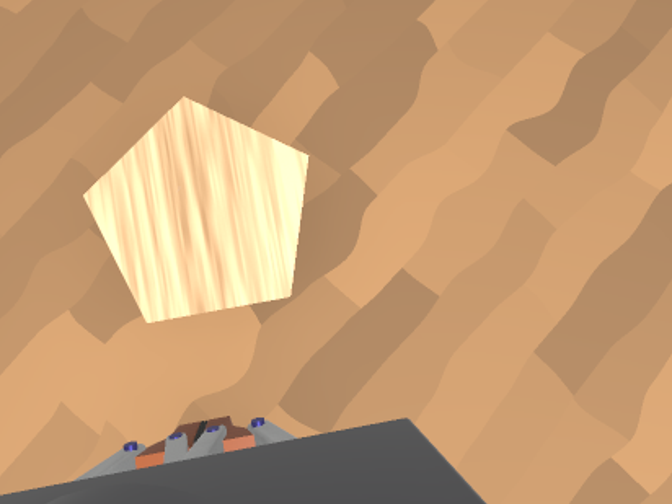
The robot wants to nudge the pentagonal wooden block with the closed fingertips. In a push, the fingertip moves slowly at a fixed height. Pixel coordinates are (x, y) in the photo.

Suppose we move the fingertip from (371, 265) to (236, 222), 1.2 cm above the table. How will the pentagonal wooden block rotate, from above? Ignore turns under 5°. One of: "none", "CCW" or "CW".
none
